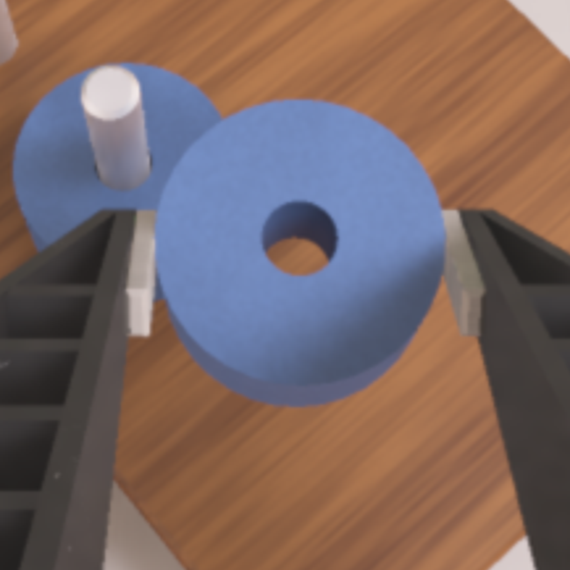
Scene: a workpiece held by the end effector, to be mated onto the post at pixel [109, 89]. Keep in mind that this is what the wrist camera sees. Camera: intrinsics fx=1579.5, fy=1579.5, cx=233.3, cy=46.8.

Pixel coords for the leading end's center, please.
(295,272)

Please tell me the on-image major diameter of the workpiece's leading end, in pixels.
266

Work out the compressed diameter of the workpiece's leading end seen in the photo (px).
260

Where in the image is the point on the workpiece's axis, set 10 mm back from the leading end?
(298,250)

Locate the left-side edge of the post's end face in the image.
(86,91)

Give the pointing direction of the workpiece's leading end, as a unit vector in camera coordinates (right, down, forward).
[0.01, 0.34, 0.94]

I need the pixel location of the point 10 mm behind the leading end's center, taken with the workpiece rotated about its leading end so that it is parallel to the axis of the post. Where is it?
(298,241)

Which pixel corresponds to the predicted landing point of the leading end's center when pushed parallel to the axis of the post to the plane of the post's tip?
(294,281)

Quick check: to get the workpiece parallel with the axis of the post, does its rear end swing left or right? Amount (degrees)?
1° right

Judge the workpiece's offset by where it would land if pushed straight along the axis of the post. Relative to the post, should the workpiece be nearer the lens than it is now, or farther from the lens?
Farther

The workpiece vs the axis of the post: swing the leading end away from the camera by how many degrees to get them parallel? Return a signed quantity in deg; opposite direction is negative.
-5

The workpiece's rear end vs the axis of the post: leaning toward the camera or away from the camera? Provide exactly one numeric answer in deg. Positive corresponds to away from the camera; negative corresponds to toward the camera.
-5
